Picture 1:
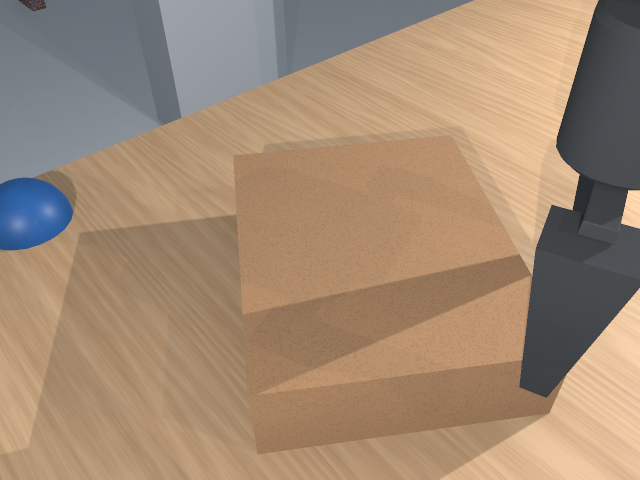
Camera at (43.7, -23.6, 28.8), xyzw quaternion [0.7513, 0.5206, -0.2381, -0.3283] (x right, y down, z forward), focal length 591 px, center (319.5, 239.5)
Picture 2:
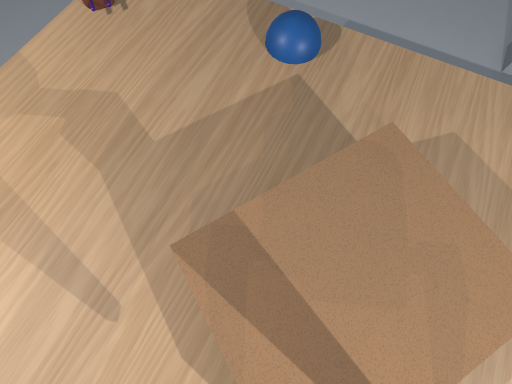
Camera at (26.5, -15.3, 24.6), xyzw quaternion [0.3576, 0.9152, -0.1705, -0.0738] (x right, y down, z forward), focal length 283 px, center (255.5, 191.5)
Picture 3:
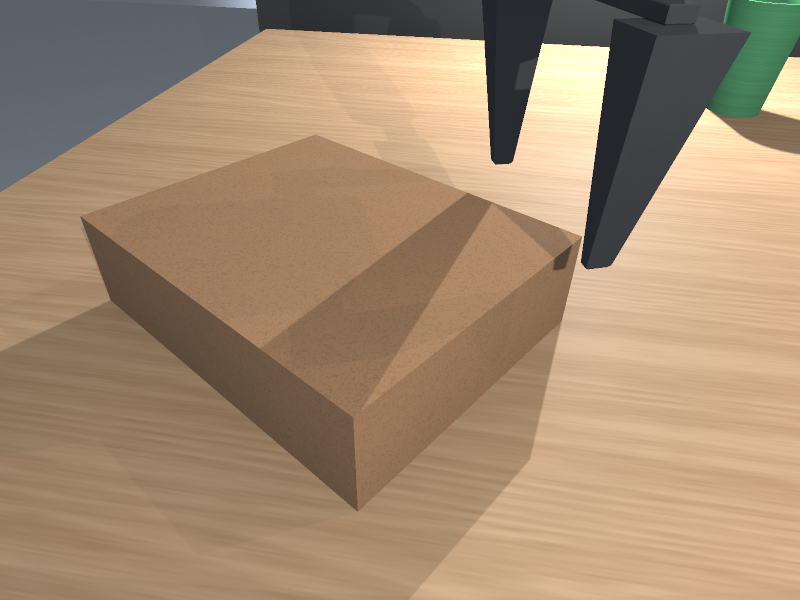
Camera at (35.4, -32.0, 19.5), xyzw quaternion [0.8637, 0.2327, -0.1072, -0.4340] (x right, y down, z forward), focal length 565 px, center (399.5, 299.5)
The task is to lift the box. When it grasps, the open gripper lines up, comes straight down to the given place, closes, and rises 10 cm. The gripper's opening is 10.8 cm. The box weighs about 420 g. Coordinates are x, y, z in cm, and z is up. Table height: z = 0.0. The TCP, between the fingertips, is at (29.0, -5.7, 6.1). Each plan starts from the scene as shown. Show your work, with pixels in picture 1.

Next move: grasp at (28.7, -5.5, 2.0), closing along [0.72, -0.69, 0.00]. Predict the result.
Open fingertips: (522, 429) and (552, 283)
Their height above the table: 2.0 cm
Way in: clear.
The fingers overlap it by 3.4 cm from their tips.
They meet a corner or a slope.
That's too steep for friction to hold.
Answer: It slips out as the fingers close.

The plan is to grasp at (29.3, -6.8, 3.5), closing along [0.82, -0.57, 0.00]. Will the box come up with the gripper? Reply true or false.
Open fingertips: (531, 437) and (532, 275)
Their height above the table: 3.5 cm
Way in: clear.
The fingers overlap it by 1.8 cm from their tips.
They meet a corner or a slope.
That's too steep for friction to hold.
Answer: false
